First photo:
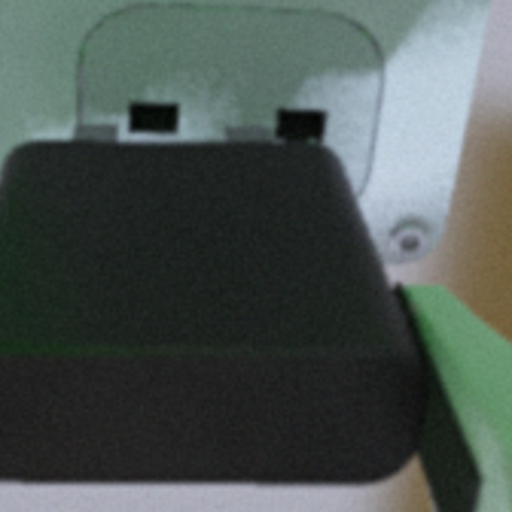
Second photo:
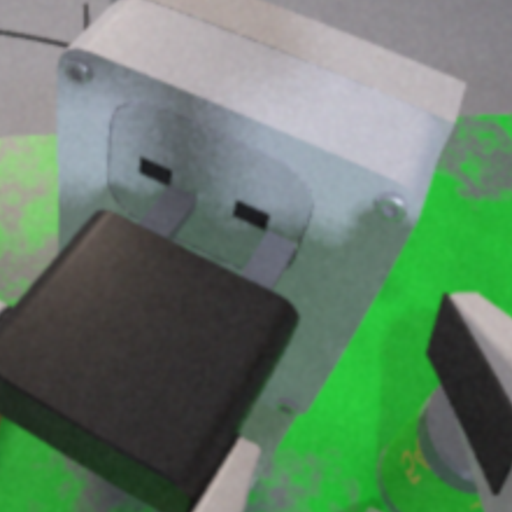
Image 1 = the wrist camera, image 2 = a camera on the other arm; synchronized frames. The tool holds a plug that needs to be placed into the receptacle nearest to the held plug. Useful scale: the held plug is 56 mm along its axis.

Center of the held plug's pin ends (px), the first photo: [172, 135]
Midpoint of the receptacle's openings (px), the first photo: [227, 121]
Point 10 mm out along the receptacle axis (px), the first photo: [229, 152]
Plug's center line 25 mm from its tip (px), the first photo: [173, 228]
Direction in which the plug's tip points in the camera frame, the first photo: [0.00, -0.43, 0.90]
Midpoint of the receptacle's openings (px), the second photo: [202, 193]
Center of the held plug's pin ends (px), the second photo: [231, 218]
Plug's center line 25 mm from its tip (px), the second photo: [170, 308]
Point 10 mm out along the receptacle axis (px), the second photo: [180, 225]
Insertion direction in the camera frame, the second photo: [0.50, -0.61, 0.61]
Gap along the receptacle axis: 3.6 mm
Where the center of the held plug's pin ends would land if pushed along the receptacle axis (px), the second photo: [239, 206]
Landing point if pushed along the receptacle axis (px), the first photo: [172, 124]

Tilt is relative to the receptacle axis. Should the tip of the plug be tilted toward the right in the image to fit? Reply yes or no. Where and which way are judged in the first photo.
yes

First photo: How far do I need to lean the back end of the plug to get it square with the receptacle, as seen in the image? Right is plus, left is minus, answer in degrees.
-2°

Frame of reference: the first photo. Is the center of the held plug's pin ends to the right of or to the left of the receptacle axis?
Left

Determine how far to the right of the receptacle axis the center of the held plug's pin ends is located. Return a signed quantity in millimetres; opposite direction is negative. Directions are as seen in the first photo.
-8.2

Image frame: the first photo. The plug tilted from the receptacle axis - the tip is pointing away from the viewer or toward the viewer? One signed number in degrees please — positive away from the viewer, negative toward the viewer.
0

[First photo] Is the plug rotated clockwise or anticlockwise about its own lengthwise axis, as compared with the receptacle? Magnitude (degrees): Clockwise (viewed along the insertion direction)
Anticlockwise, 1°
